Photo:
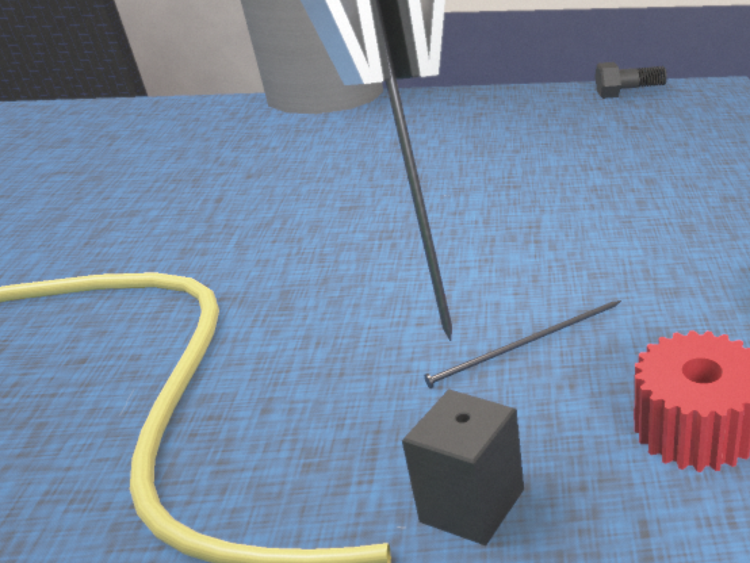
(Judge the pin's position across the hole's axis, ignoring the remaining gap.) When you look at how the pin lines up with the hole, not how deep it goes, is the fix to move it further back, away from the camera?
Yes
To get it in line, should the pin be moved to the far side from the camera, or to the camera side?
To the far side from the camera, 1 mm.
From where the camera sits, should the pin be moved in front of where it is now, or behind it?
behind
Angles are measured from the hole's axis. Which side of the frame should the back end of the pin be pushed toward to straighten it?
Right
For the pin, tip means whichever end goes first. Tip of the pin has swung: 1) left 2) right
2
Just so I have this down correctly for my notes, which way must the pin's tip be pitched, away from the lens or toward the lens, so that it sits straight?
Away
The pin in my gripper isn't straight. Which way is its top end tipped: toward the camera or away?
Away from the camera.
